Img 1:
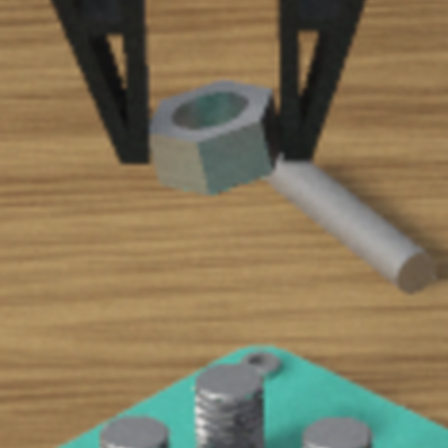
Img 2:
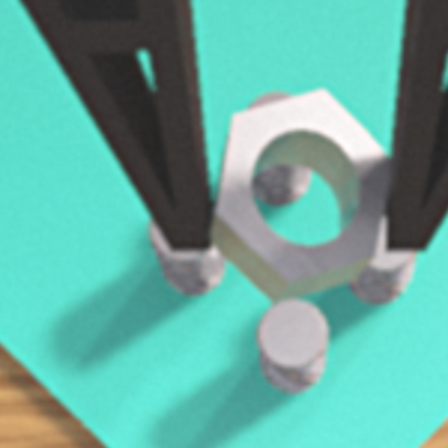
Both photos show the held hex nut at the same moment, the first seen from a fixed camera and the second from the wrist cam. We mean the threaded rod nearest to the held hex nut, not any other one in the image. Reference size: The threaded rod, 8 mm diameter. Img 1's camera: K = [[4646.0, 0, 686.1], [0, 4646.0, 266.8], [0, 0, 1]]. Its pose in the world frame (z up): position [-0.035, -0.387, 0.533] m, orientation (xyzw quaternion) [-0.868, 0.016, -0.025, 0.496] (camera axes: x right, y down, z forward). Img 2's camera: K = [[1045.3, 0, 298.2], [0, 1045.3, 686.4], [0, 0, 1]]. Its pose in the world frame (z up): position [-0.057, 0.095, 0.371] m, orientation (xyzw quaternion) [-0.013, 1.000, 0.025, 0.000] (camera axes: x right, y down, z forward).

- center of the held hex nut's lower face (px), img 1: [223, 165]
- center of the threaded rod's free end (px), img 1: [229, 379]
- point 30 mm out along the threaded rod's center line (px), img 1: [223, 147]
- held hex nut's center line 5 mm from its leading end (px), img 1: [213, 125]
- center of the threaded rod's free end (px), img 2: [292, 333]
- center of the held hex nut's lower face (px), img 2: [289, 217]
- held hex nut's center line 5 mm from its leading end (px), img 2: [301, 195]
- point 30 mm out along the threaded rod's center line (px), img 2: [289, 229]
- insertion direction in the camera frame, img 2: [0.00, -0.05, 1.00]
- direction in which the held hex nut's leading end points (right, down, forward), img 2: [-0.19, -0.09, 0.98]
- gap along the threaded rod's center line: 28.7 mm
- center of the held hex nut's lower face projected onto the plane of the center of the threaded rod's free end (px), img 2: [292, 319]
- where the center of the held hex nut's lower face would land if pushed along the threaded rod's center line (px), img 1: [229, 386]
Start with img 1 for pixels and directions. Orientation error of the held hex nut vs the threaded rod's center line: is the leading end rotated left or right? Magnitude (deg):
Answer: right, 11°
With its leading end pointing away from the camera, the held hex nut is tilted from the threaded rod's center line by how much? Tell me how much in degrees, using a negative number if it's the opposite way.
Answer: -3
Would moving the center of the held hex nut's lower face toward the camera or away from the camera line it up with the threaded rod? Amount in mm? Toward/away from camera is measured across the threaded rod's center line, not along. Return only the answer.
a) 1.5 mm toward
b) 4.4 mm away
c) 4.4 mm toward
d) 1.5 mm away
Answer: d
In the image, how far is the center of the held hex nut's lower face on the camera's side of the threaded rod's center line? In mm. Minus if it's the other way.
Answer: +1.5
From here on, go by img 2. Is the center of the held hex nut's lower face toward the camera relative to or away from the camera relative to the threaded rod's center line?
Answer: away
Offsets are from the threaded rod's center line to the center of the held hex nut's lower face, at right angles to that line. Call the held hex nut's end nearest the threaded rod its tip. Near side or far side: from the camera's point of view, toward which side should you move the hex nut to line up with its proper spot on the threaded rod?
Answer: Near side
